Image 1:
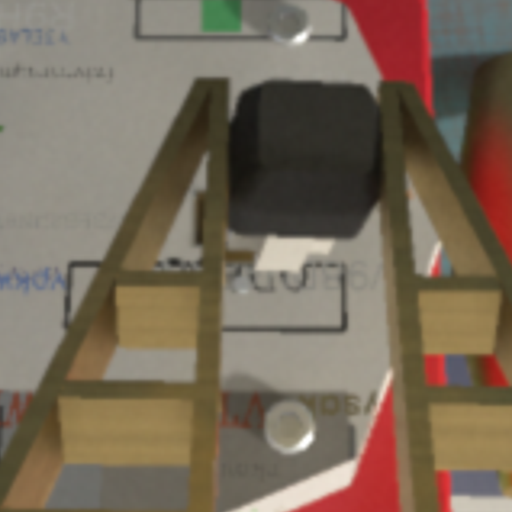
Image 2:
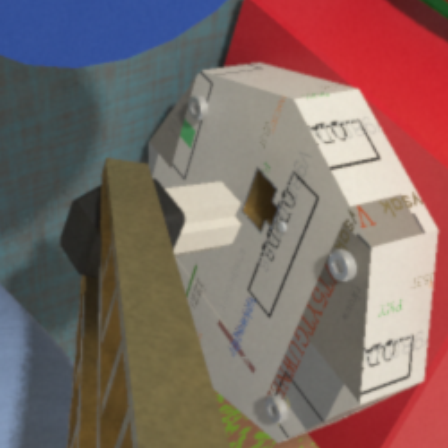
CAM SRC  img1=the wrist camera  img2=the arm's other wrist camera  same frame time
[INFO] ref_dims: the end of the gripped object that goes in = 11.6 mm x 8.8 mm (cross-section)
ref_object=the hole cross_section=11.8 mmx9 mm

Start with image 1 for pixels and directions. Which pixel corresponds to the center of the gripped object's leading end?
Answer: [277, 223]
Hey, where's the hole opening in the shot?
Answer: [242, 218]
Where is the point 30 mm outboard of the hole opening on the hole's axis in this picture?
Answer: [236, 127]
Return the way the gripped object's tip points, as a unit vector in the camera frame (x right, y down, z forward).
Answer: [-0.11, 0.44, 0.89]
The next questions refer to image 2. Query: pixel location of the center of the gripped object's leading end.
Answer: [221, 215]
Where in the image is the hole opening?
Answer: [259, 200]
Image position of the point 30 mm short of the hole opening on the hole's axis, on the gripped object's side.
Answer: [135, 227]
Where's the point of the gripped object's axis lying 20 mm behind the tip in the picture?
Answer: [137, 227]
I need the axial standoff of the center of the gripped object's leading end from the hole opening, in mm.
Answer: 14.6
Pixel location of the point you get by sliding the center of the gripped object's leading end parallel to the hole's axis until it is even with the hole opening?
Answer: [280, 201]
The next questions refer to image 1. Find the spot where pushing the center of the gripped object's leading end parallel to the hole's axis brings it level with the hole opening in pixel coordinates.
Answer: [277, 262]
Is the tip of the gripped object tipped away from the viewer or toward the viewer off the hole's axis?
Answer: Away
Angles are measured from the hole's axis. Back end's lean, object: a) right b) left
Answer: a
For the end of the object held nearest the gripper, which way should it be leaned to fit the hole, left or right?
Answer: left
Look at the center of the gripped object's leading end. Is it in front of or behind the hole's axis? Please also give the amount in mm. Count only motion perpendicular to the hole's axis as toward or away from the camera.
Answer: 5.8 mm in front
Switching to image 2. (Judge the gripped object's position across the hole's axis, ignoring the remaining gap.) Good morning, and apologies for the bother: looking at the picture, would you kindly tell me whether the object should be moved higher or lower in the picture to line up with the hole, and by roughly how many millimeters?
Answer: Higher, by 1.2 mm
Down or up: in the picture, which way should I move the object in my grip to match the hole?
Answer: up
